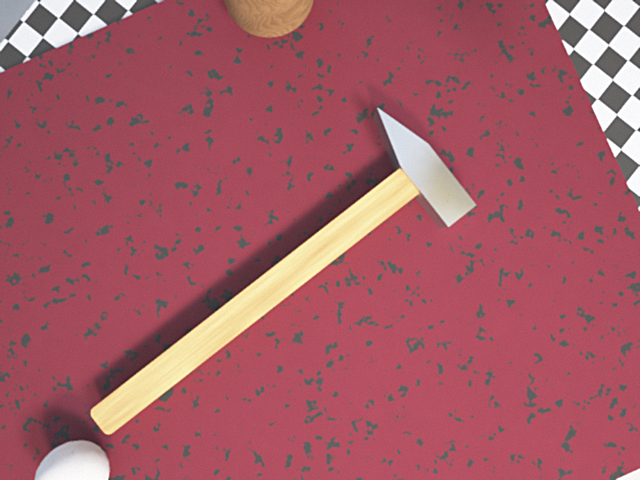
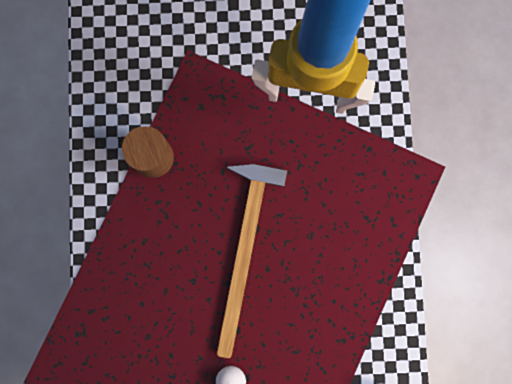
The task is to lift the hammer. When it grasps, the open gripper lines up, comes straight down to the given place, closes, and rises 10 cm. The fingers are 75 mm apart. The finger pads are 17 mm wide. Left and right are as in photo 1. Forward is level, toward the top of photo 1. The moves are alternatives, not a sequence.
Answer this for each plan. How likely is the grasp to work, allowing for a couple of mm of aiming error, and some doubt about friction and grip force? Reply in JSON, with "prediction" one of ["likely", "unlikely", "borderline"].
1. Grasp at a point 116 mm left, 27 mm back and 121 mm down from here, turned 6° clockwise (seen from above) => {"prediction": "likely"}
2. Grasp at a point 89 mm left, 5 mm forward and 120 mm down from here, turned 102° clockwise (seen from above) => {"prediction": "likely"}
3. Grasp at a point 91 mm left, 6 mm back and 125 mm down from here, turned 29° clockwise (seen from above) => {"prediction": "unlikely"}
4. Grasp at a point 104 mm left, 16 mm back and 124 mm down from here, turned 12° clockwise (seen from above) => {"prediction": "unlikely"}
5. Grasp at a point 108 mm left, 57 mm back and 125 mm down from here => {"prediction": "likely"}
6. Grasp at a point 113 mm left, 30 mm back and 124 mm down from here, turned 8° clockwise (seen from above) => {"prediction": "likely"}
